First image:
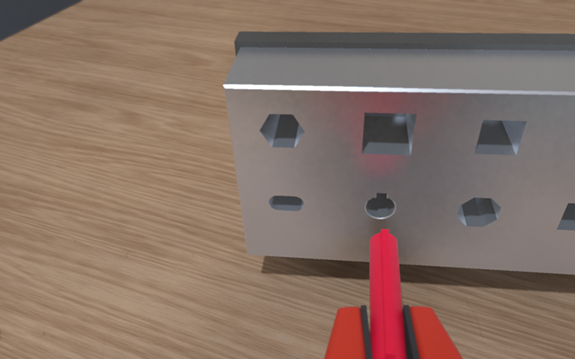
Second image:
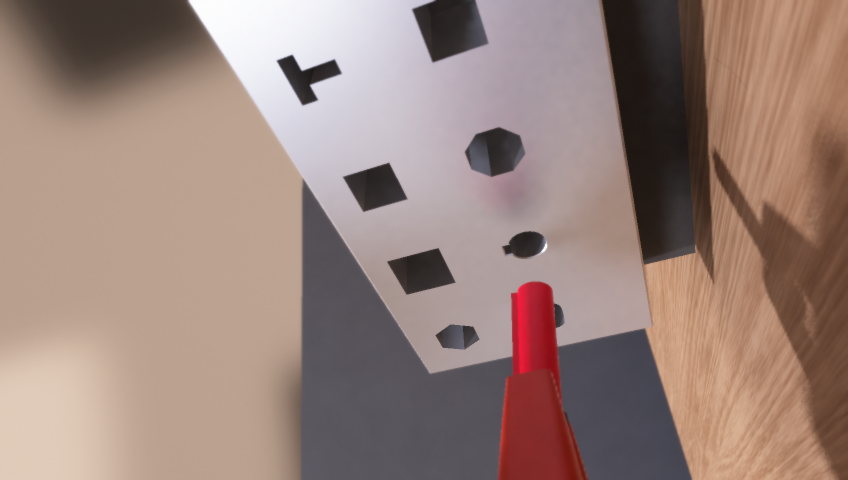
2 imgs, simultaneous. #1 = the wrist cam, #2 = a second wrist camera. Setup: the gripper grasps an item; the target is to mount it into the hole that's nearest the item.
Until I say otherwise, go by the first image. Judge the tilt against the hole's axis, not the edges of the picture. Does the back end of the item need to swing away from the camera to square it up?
Yes
